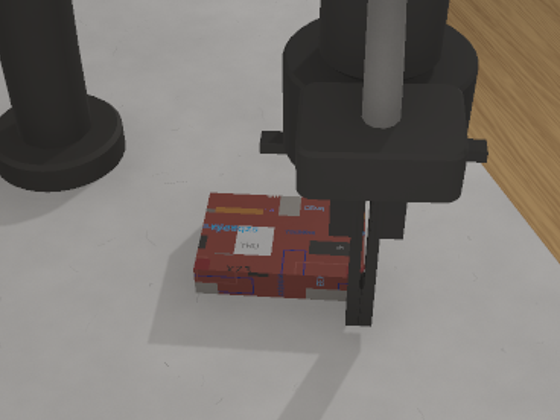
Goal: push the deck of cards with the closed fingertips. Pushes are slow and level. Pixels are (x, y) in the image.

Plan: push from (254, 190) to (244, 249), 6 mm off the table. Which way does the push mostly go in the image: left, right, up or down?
down

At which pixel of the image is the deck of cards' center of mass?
(282, 245)

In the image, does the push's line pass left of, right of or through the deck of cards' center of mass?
Left of it

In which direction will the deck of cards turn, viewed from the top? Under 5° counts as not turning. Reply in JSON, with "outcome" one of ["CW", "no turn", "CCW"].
{"outcome": "CCW"}
